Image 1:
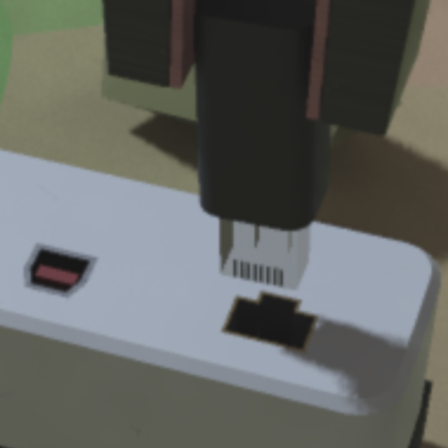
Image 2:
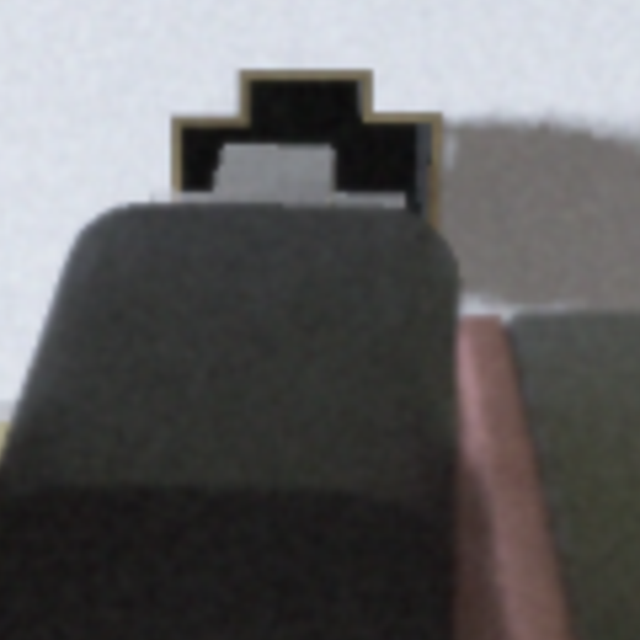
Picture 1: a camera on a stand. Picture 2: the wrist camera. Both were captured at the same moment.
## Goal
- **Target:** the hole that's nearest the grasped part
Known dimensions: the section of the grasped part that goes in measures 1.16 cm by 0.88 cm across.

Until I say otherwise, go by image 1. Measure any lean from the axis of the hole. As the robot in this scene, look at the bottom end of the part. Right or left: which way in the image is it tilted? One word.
right
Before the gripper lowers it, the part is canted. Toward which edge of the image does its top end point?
Left
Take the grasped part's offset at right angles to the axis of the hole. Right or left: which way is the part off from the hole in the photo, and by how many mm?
Left, 1.4 mm
